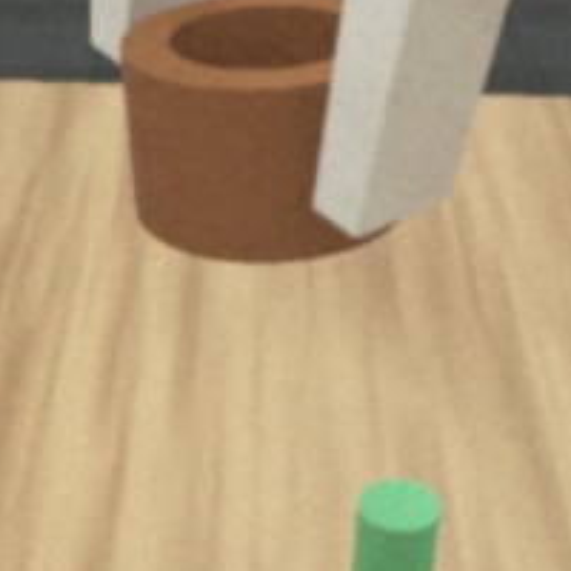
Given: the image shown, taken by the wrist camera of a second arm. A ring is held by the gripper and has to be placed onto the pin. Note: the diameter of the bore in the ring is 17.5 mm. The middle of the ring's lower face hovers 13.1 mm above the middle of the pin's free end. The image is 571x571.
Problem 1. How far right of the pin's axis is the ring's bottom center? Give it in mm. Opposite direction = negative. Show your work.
Bottom at (273, 201), pin at (399, 504)
Gap along the axis ≈ 13.1 mm
Pushed straight on, it lands at (269, 319)
Its miss has a component of 140.1 px left
Scale that way ≈ 10.8 px/mm
Offset = 140.1 / 10.8 = 13.0 mm
Answer: -13.0
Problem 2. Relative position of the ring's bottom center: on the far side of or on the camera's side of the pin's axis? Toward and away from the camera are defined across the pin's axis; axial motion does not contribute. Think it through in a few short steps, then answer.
Bottom at (273, 201), pin at (399, 504)
Gap along the axis ≈ 13.1 mm
Pushed straight on, it lands at (269, 319)
Its miss has a component of 175.2 px away from the camera
Scale that way ≈ 6.03 px/mm
Offset = 175.2 / 6.03 = 29.1 mm
Answer: Far side
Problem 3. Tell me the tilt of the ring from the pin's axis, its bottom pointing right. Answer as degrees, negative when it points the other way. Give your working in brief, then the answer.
Bottom at (273, 201)
10 mm back along its center line: (268, 103)
If it were straight, that would be at (276, 103)
The difference has a component of 8.1 px left
At about 10.83 px/mm, that's 8.1 / 10.83 = 0.7 mm
Its top leans asin(0.7 / 10) = 4° that way, so its bottom points right
Answer: 4
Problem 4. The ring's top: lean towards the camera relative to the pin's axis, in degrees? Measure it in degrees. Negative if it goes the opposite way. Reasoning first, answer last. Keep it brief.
If it were straight, the ring would be seen about 64° from end-on
It's seen about 65° from end-on
Its top leans 65 - 64 = 1° away from the camera, so its bottom points towards the camera
Answer: -1
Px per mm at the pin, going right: 11.9
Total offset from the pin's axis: 31.8 mm
